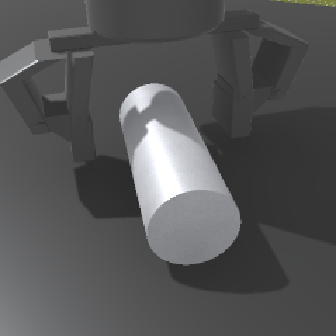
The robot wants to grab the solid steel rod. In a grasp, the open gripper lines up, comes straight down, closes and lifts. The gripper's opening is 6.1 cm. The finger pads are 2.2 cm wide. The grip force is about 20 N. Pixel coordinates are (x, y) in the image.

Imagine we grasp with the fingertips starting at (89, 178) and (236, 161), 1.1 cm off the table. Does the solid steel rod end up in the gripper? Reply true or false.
true
